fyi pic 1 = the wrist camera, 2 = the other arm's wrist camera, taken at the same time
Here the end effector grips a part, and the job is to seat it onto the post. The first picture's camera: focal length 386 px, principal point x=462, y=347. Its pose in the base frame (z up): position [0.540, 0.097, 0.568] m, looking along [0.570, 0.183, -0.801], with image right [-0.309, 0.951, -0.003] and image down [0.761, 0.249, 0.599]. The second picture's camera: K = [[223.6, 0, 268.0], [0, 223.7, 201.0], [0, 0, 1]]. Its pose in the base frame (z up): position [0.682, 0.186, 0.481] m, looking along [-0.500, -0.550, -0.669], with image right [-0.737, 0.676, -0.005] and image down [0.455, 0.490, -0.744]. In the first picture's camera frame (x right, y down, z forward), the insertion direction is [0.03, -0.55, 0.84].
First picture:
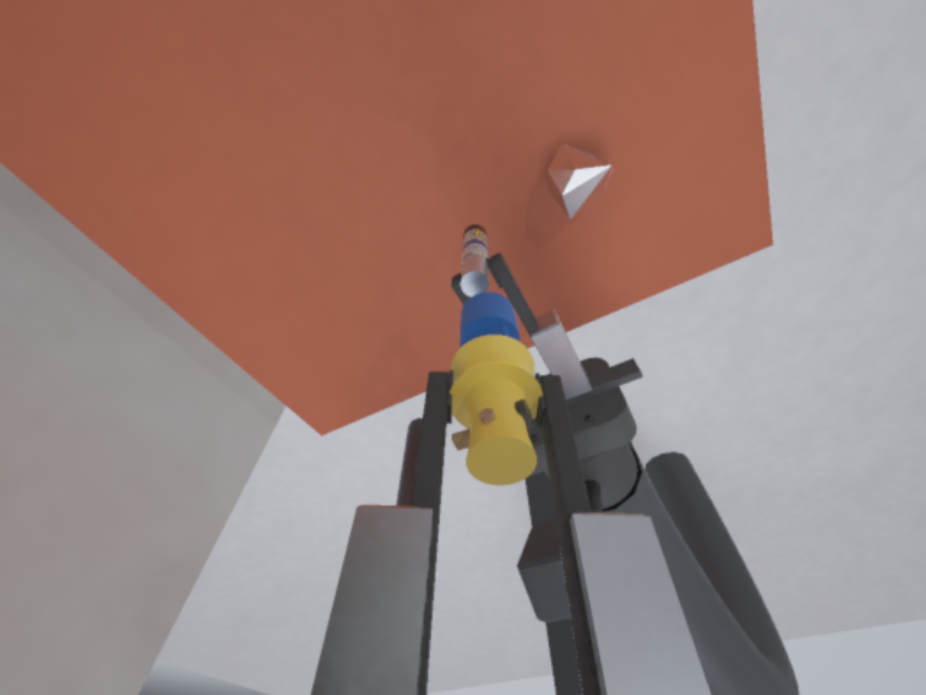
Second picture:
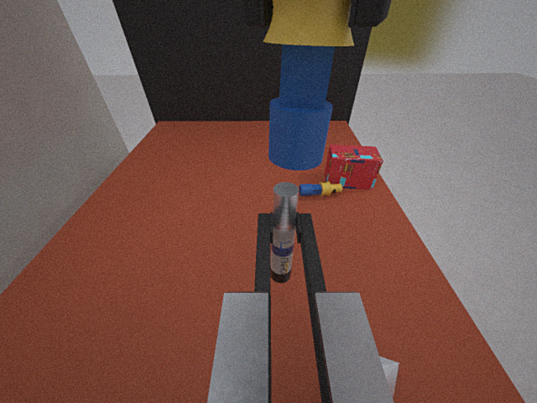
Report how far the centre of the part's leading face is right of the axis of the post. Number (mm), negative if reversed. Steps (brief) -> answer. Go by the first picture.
Leading end at x=487, y=316, post at x=475, y=284
Gap along the axis ≈ 21.0 mm
Pushed straight on, it lands at x=486, y=294
Its miss has a component of 11.0 px right
Scale that way ≈ 2.18 px/mm
Offset = 11.0 / 2.18 = 5.0 mm
So: 5.0

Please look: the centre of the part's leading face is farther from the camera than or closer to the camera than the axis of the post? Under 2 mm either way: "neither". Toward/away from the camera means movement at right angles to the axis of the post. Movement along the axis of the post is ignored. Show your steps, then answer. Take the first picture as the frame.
The first picture: leading end at x=487, y=316, post at x=475, y=284
The second picture: leading end at x=295, y=157, post at x=286, y=189
Let g be the gap along the axis, d the offset away from the first picture's camera, and s the offset to the right in the first picture
s ≈ 5.1 mm
In the first picture it looks 13.1 mm out along the axis: 0.4 g + 0.91 d - 0.03 s = 13.1
In the second picture it looks 13.4 mm out along the axis: 0.82 g - 0.53 d - 0.2 s = 13.4
Solving: g = 21.0 mm, d = 5.3 mm
So: Farther

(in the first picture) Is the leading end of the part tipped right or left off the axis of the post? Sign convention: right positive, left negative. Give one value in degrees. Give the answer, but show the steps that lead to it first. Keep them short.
Leading end at x=487, y=316
50 mm back along its center line: x=494, y=391
If it were straight, that would be at x=491, y=393
The difference has a component of 2.7 px right
At about 3.25 px/mm, that's 2.7 / 3.25 = 0.8 mm
Its rear end leans asin(0.8 / 50) = 1° that way, so its leading end points left
So: -1

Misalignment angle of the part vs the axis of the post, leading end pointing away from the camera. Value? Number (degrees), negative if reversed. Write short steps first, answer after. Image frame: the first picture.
If it were straight, the part would be seen about 29° from end-on
It's seen about 28° from end-on
Its rear end leans 29 - 28 = 1° closer to the camera, so its leading end points farther from the camera
So: 1
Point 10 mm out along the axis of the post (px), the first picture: x=475, y=293
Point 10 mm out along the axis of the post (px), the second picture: x=287, y=171
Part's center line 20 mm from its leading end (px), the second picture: x=300, y=107
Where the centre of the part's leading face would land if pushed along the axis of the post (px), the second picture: x=291, y=197
